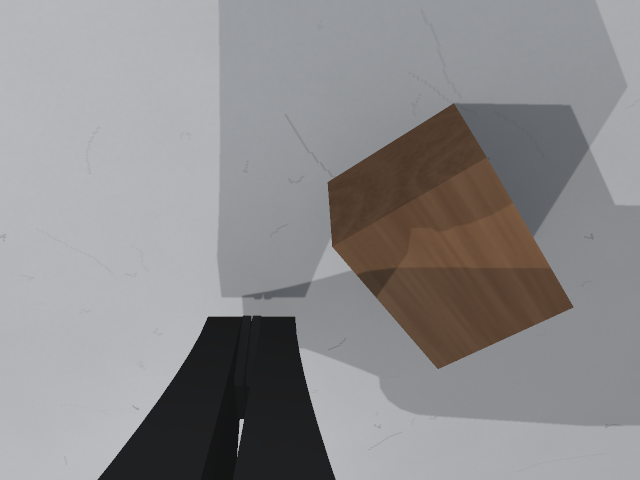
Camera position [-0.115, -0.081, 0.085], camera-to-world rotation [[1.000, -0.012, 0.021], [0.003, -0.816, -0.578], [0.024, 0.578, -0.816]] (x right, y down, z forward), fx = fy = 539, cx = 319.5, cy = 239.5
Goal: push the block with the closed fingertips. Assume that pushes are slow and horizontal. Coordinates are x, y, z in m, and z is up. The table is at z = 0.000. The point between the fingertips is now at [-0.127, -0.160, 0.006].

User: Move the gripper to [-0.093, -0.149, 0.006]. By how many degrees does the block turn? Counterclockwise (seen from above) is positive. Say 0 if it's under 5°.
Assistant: 40
